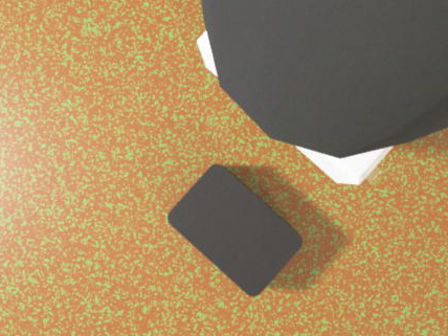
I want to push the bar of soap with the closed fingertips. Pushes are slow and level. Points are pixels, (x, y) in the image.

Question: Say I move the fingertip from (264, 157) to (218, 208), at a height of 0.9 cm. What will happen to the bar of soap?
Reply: It slides, and turns counterclockwise by about 25° (seen from above).
